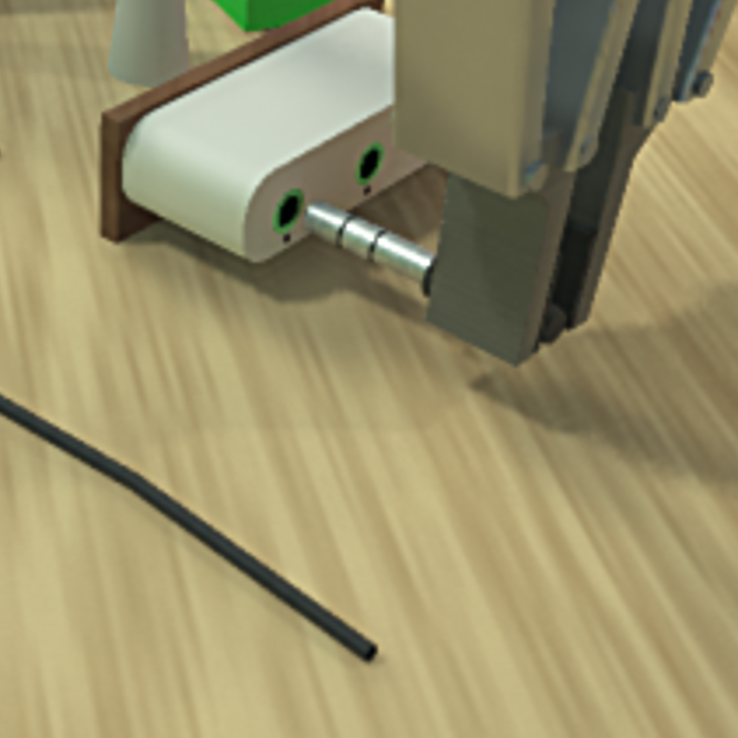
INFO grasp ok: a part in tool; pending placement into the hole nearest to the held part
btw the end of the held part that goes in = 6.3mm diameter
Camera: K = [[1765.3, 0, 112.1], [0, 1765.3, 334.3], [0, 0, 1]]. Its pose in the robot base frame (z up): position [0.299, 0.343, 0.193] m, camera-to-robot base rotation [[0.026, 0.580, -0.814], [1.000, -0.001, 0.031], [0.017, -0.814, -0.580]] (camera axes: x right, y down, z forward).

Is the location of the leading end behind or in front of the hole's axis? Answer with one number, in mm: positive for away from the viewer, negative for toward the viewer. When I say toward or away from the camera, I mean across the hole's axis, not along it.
2
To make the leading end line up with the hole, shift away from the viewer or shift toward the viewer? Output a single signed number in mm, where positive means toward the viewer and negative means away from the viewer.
2
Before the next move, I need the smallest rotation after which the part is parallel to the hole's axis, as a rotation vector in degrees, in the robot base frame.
[-1, 1, 1]
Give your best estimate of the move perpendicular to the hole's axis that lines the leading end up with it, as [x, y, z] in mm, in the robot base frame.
[1.5, -1.5, -0.1]
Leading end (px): [310, 214]
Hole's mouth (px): [288, 211]
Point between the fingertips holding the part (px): [507, 320]
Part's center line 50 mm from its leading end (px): [530, 316]
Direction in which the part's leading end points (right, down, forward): [-0.71, -0.40, 0.58]
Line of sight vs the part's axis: 58 degrees
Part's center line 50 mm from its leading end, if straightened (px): [532, 320]
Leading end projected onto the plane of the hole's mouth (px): [295, 206]
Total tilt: 2 degrees
